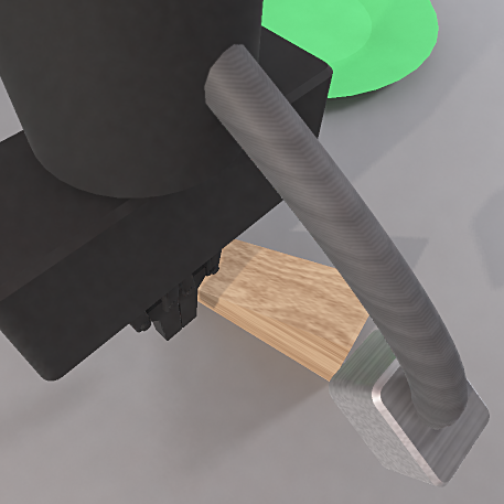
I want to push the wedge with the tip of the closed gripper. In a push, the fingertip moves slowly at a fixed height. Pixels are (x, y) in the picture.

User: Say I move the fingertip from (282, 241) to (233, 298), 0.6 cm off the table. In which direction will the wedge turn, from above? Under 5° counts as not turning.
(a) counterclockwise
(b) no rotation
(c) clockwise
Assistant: a
